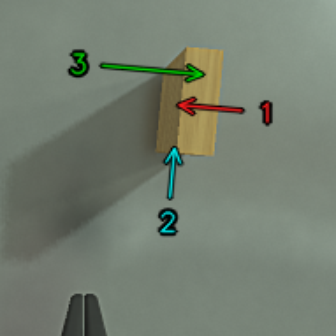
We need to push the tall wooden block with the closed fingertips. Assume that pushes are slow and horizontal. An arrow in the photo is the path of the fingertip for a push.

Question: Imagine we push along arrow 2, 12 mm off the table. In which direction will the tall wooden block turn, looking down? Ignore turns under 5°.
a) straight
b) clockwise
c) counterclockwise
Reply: a

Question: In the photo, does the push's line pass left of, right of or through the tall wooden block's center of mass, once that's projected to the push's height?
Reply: Through it

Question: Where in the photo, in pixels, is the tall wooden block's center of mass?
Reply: (185, 107)

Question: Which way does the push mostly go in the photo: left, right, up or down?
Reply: up
